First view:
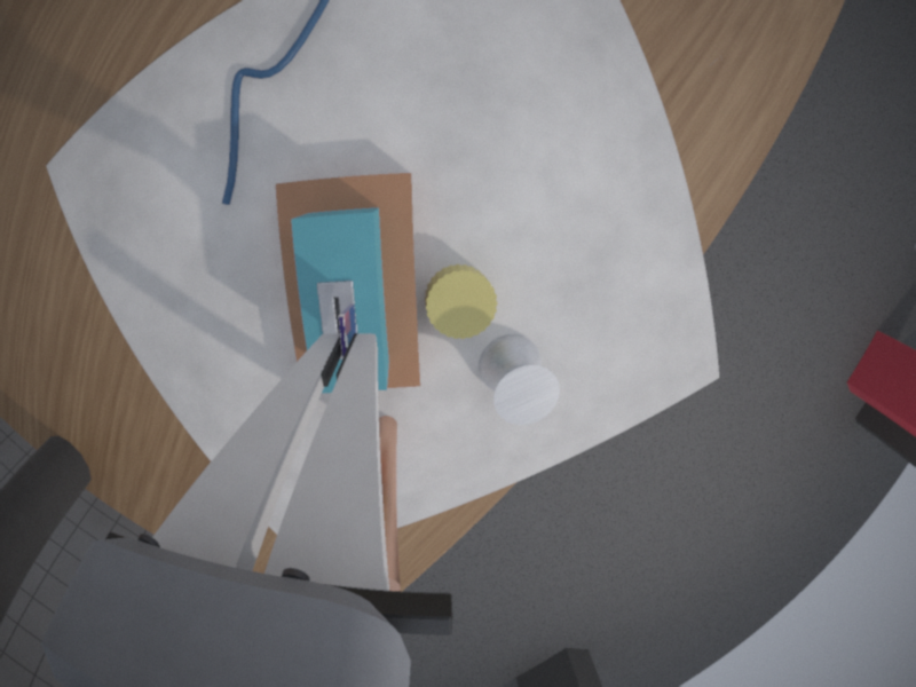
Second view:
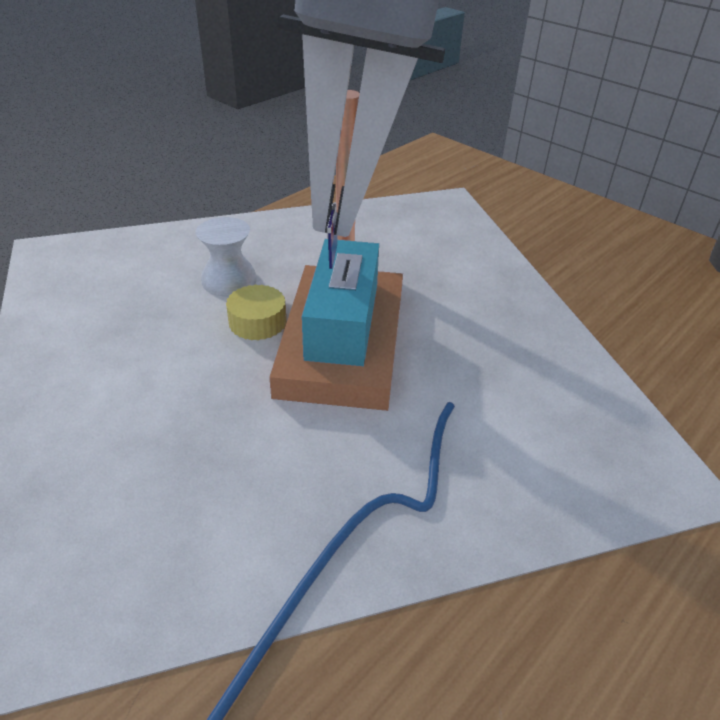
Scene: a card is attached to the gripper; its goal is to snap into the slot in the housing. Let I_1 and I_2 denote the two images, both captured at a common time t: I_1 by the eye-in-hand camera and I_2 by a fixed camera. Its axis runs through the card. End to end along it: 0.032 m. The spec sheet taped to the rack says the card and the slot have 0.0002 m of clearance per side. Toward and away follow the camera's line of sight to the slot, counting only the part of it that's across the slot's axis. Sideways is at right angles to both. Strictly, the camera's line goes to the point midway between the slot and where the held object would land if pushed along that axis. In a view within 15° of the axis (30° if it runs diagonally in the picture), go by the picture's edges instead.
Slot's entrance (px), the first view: (338, 322)
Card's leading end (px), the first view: (354, 330)
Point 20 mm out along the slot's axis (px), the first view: (331, 337)
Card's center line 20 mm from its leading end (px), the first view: (348, 340)
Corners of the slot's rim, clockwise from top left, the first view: (333, 297), (338, 297), (343, 345), (338, 346)
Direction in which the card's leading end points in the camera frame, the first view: [-0.13, -0.21, 0.97]
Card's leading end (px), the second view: (333, 256)
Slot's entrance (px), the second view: (346, 270)
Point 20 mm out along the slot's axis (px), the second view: (346, 242)
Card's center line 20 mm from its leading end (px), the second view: (332, 231)
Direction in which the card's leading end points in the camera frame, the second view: [0.00, 0.64, 0.77]
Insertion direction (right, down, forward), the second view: [-0.03, 0.75, 0.66]
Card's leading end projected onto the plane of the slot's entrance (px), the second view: (333, 267)
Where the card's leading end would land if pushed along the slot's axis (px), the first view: (356, 323)

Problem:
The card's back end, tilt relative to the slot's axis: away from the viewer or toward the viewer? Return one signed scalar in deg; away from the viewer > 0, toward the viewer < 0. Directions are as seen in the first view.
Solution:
-8.2

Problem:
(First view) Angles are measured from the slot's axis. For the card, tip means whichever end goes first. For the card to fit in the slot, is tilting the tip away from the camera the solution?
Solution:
No

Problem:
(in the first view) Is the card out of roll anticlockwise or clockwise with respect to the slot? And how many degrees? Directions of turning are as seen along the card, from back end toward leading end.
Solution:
0.0°

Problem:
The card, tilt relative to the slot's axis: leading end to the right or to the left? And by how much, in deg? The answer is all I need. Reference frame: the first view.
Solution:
3.6° right

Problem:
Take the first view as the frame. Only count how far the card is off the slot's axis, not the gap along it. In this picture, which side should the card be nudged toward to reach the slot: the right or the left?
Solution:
It should be nudged toward the left.

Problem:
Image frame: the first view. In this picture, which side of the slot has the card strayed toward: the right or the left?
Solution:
It has strayed toward the right.
